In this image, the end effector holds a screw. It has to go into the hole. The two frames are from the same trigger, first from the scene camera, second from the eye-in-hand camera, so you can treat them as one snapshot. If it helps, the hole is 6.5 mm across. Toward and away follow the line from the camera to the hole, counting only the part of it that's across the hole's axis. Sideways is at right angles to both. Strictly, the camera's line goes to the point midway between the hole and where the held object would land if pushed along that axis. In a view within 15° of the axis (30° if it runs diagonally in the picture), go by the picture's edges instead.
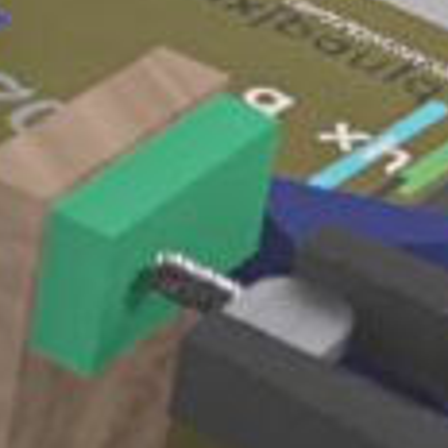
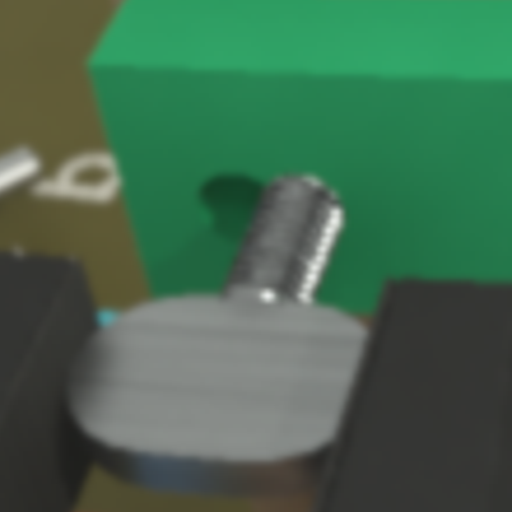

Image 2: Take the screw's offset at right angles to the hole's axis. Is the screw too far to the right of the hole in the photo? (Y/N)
Y

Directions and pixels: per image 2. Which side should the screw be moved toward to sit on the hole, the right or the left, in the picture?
left

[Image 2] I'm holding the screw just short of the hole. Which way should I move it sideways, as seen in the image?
Left.

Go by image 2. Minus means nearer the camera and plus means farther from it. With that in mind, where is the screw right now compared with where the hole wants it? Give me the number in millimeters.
-3 mm
